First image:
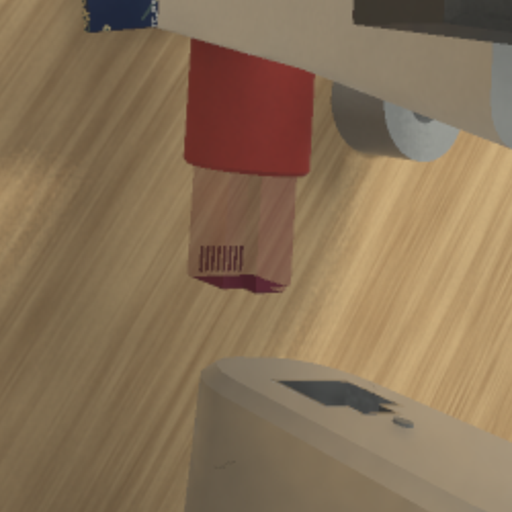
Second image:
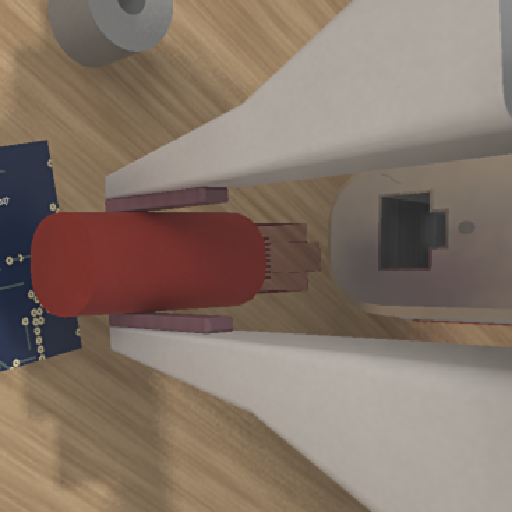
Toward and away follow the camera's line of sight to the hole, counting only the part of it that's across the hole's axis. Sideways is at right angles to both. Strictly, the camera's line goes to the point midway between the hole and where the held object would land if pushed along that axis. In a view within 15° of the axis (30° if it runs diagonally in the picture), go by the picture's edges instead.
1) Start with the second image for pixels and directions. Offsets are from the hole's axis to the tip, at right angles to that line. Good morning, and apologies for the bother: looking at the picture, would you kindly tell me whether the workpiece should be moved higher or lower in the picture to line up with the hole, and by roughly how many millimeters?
Higher, by 6.3 mm
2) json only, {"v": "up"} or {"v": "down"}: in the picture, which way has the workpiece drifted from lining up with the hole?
{"v": "down"}
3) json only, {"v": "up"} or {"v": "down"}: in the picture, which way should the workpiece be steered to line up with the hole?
{"v": "up"}
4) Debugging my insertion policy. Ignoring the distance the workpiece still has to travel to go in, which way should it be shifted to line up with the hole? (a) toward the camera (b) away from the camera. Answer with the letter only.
a
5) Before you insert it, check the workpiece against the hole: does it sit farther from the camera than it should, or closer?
Farther
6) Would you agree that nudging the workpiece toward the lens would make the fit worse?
No
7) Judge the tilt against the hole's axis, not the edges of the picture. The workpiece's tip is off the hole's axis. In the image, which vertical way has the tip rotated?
Up
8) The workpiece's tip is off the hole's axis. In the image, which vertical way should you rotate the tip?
Down
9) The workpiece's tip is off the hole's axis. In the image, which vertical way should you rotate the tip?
Down
